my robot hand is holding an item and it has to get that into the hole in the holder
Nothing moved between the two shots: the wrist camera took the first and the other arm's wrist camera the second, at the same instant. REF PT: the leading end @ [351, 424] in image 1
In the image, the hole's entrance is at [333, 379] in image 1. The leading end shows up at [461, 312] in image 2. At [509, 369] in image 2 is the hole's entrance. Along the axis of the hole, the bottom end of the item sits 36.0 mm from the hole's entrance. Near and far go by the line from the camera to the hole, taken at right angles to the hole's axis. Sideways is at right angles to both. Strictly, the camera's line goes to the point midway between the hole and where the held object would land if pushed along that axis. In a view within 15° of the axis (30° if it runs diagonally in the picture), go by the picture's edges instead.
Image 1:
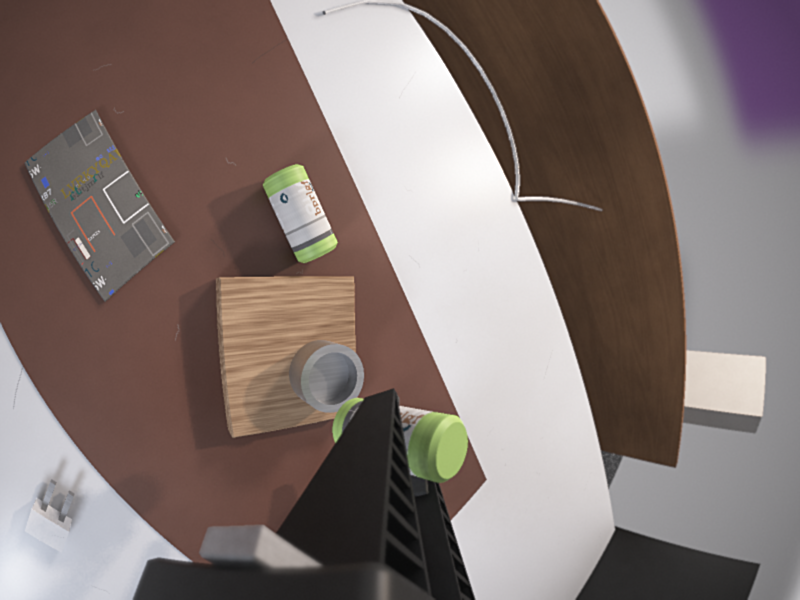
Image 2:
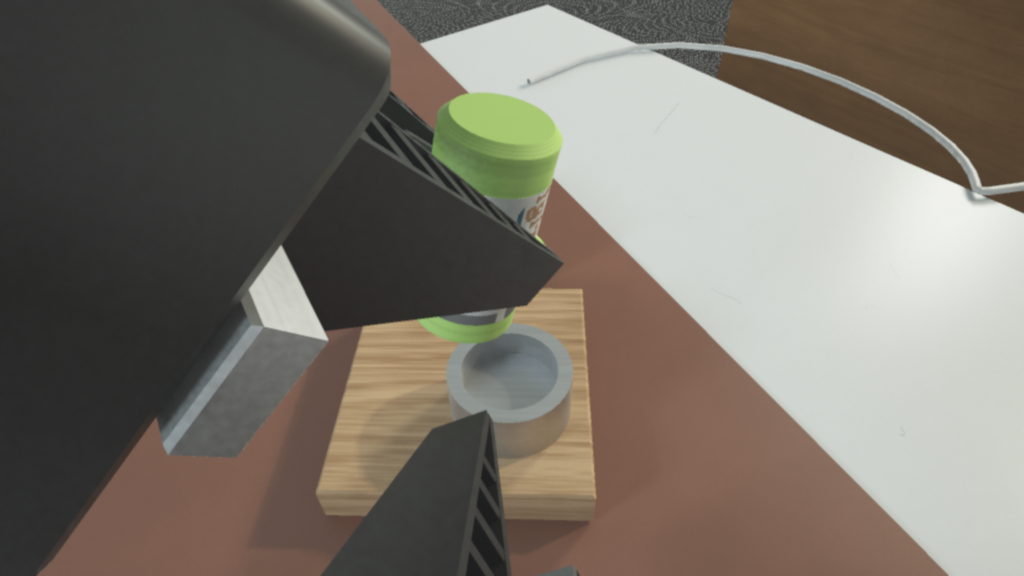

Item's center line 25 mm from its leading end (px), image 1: [394, 436]
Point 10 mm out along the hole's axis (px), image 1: [342, 383]
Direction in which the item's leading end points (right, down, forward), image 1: [-0.76, 0.04, 0.65]
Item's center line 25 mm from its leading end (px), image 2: [479, 229]
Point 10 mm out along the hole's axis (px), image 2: [508, 347]
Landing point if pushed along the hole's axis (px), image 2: [471, 401]
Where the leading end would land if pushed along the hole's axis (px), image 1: [317, 402]
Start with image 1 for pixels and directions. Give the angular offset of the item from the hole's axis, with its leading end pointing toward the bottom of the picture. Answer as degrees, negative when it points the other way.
+11
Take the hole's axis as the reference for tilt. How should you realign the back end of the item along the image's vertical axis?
Tilt it down
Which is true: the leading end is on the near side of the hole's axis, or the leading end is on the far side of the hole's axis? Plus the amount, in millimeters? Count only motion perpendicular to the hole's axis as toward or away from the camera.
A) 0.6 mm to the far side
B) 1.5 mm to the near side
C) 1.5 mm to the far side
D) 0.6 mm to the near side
B
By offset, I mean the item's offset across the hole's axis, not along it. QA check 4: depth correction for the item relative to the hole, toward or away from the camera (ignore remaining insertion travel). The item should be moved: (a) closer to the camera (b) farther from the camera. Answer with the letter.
b
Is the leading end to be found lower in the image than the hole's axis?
Yes
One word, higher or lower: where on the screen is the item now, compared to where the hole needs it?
lower
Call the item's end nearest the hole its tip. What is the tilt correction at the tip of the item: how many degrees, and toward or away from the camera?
9° away from the camera
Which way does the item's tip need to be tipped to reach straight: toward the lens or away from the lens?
Away from the lens, by 9°.
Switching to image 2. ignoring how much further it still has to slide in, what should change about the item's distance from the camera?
make it farther
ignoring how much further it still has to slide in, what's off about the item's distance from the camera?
it's too close
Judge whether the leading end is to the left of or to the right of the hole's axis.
Left
